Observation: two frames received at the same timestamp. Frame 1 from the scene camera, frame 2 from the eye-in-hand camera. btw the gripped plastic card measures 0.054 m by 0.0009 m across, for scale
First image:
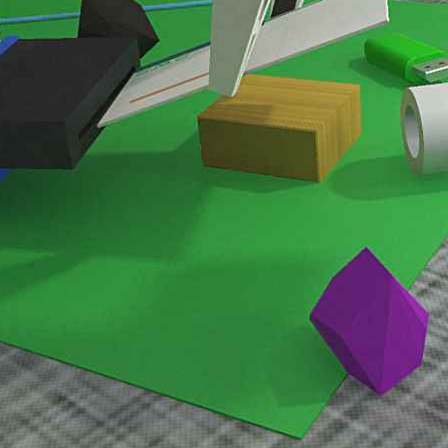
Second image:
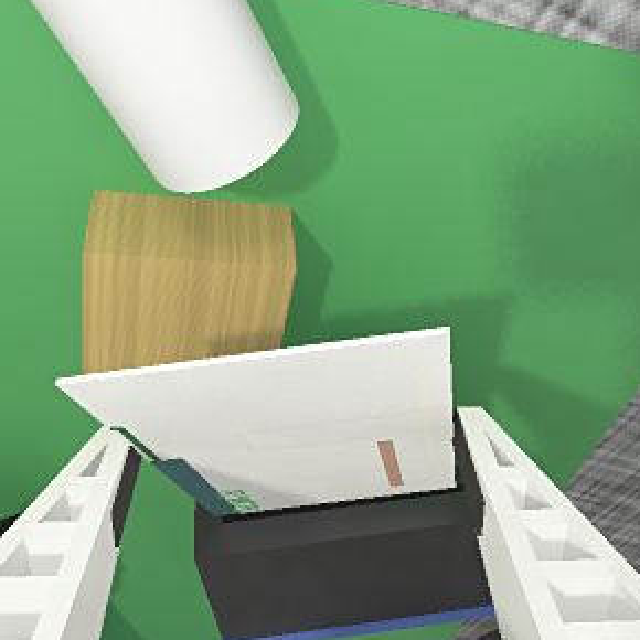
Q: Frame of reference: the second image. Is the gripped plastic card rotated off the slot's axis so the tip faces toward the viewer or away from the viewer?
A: away

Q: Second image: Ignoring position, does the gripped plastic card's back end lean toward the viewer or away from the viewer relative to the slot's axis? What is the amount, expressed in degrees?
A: 18° toward

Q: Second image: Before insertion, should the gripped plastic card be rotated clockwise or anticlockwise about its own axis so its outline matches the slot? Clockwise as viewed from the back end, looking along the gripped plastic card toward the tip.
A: anticlockwise

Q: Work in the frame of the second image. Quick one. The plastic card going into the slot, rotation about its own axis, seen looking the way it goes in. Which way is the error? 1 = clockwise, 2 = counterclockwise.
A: 1

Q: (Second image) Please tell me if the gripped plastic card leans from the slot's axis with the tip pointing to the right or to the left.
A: right
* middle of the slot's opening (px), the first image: (108, 100)
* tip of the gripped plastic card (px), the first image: (118, 95)
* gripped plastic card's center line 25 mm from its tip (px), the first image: (192, 68)
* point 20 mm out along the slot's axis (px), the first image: (171, 100)
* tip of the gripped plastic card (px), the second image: (334, 500)
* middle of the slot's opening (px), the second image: (344, 503)
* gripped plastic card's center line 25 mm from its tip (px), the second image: (317, 471)
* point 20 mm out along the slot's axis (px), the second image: (339, 451)
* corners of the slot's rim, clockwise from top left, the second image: (223, 515), (463, 483), (465, 491), (223, 523)
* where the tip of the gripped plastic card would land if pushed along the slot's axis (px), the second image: (334, 506)
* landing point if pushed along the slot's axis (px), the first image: (111, 95)
